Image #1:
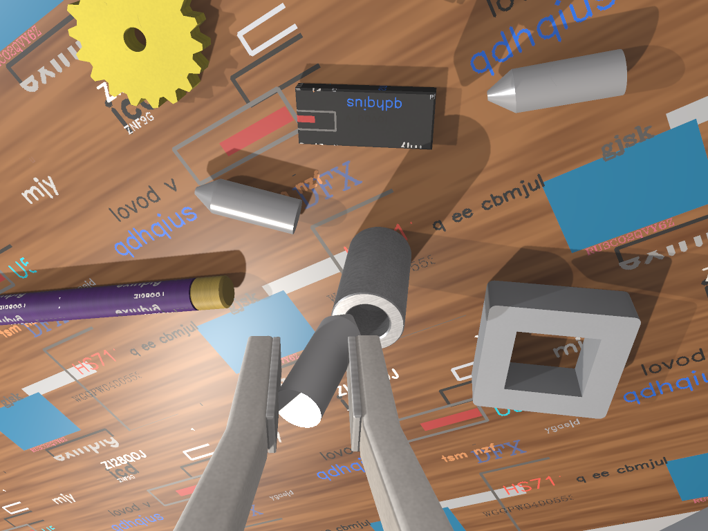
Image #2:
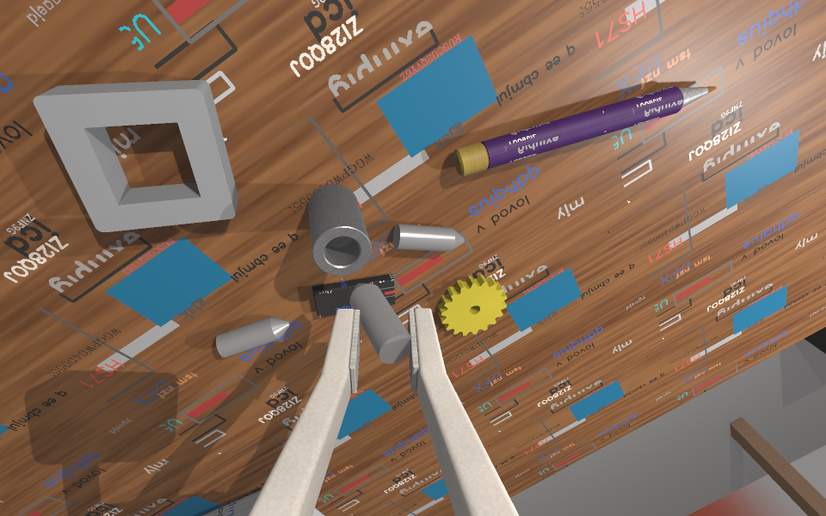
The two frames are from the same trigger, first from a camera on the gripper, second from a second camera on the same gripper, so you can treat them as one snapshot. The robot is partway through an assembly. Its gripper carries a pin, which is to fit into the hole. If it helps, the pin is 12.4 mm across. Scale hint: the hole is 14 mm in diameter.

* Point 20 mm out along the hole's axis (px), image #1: (359, 368)
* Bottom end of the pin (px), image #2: (358, 286)
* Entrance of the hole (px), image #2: (342, 252)
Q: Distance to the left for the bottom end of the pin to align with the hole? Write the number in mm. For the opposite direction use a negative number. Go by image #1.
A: -5.6
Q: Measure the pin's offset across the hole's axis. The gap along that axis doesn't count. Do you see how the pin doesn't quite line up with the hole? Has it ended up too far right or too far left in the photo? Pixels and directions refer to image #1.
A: It's ended up too far left.
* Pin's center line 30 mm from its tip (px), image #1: (307, 390)
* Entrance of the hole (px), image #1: (367, 322)
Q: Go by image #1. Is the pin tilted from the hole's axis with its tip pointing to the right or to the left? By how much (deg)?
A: Right, 12 degrees
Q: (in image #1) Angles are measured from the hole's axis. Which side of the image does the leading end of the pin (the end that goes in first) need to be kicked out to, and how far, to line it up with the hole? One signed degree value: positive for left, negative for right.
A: 12°
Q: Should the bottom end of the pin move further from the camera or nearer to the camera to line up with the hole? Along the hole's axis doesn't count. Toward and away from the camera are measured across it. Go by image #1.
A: Further
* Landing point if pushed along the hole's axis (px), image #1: (354, 296)
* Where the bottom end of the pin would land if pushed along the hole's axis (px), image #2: (355, 271)
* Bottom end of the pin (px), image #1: (349, 317)
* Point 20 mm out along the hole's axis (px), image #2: (348, 282)
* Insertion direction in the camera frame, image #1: [0.14, -0.56, 0.82]
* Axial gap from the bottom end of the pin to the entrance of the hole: 10.1 mm
